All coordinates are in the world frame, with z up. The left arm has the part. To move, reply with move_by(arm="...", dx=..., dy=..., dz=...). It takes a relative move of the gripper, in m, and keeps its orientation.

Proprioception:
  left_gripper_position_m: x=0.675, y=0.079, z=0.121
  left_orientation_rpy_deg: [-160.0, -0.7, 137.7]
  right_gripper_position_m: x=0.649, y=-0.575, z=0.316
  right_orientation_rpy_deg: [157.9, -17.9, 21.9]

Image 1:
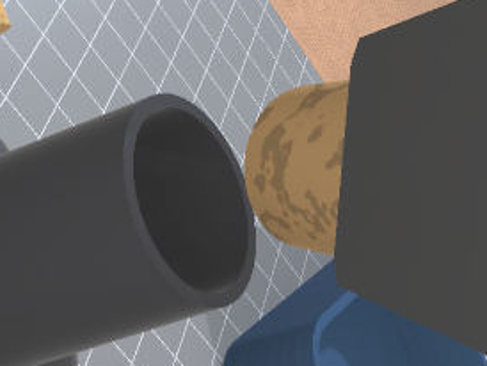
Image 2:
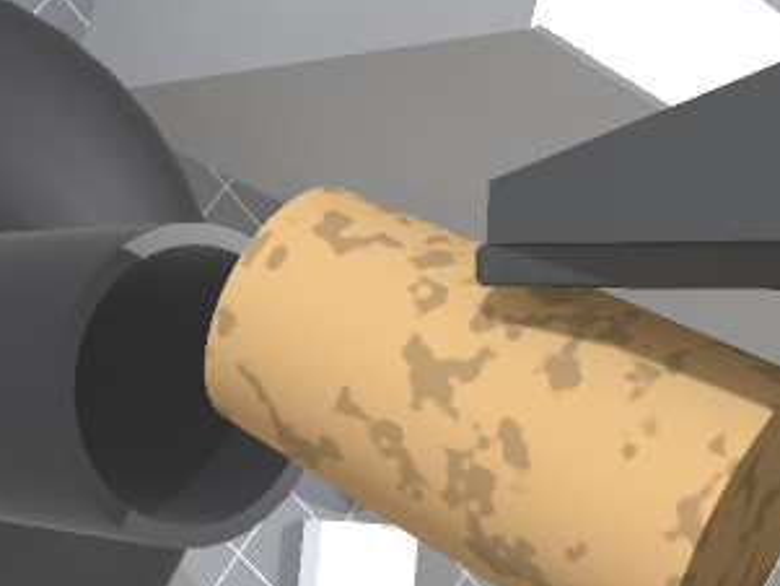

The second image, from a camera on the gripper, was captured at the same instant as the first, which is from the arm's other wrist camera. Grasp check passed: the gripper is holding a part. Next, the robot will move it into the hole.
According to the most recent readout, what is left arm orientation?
[-160.0, -0.7, 137.7]
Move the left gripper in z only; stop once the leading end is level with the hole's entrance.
move_by(arm="left", dx=0.000, dy=0.000, dz=-0.010)
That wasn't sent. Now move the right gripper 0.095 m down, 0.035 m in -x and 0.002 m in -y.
move_by(arm="right", dx=-0.035, dy=-0.002, dz=-0.095)
